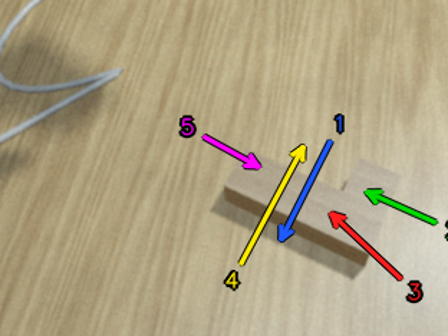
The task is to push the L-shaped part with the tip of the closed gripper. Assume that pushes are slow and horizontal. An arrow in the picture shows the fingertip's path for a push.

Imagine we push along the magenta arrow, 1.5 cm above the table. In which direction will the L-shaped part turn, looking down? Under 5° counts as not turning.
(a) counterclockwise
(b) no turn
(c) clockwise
b
